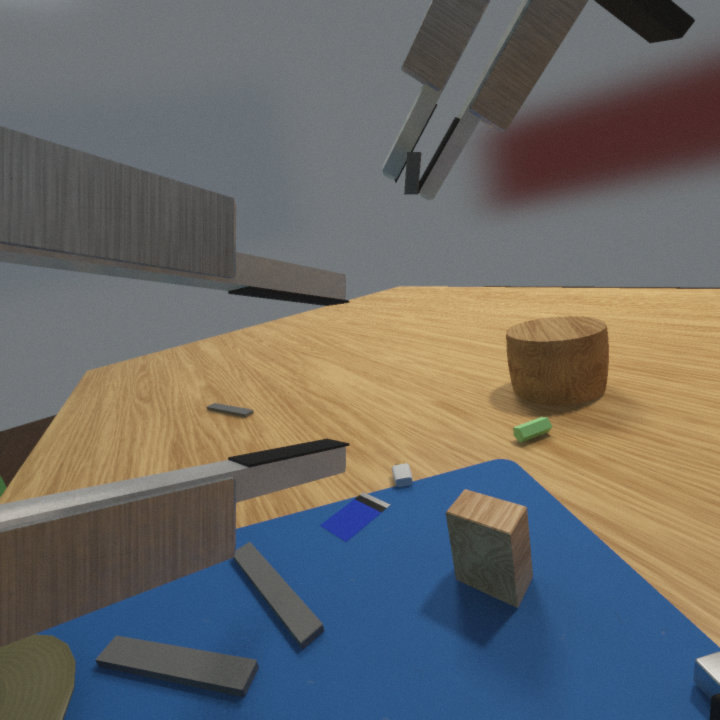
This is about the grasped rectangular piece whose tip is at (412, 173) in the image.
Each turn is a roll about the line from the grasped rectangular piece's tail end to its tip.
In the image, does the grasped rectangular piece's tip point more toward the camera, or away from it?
Toward
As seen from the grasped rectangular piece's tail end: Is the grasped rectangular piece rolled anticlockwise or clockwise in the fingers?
Clockwise
